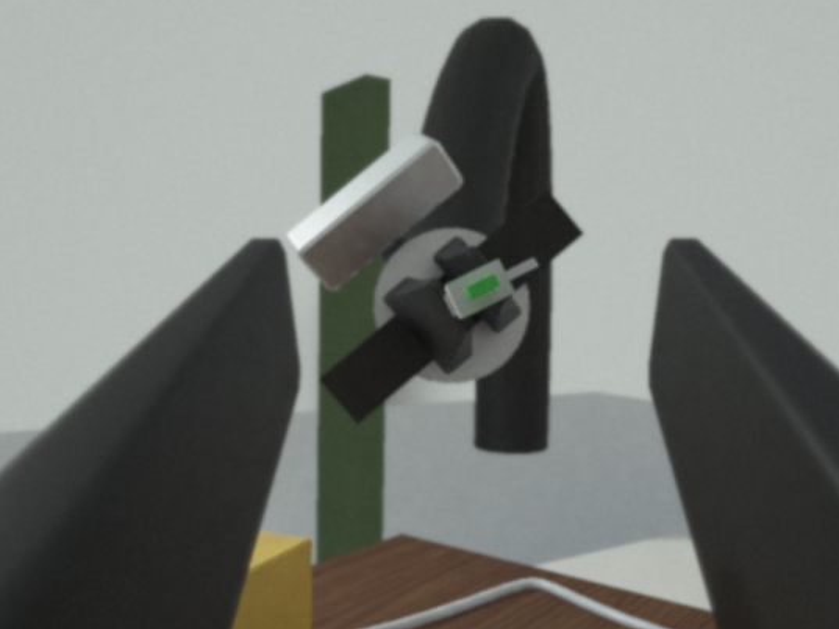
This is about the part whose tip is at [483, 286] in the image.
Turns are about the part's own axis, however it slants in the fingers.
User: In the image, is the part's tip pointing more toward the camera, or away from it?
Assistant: toward

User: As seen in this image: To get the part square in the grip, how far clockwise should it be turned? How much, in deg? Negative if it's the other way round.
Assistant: -14
